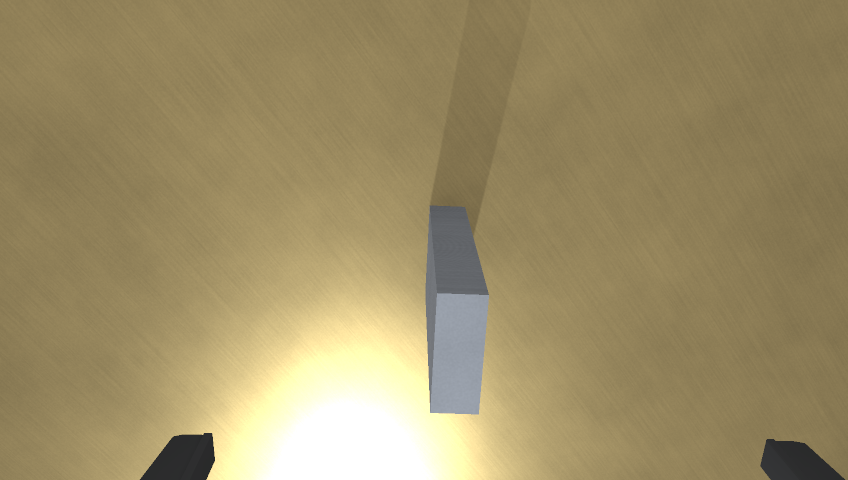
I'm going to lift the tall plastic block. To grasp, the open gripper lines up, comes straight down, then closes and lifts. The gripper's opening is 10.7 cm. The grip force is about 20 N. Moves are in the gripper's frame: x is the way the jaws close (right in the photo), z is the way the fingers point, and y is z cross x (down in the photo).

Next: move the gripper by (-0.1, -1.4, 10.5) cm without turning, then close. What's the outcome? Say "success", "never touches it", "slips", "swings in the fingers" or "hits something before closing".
never touches it

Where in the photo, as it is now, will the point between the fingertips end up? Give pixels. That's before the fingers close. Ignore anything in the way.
(456, 221)

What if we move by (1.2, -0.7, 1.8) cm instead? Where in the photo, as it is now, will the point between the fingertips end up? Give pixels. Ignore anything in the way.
(537, 371)

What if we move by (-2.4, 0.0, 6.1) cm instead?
(381, 312)
